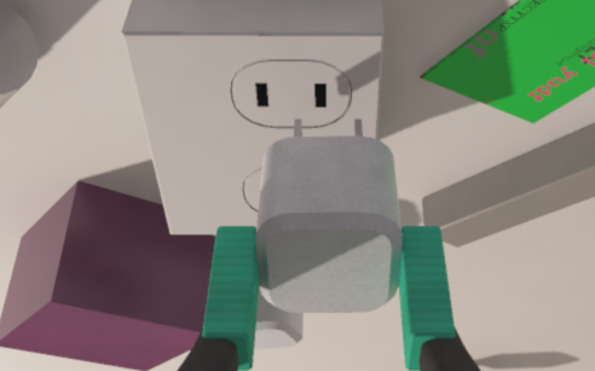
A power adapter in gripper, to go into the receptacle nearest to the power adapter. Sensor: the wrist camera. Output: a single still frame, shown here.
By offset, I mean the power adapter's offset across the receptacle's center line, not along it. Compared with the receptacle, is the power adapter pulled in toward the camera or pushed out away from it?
Pushed out
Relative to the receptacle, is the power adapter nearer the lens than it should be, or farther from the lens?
Farther
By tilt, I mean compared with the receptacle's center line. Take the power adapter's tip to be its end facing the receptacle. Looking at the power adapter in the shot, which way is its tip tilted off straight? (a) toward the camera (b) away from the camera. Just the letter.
b
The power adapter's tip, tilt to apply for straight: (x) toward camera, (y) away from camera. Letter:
x
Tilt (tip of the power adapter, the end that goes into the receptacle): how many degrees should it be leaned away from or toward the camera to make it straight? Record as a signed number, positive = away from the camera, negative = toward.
-6°
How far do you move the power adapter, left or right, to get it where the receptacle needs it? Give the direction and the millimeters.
8.2 mm left
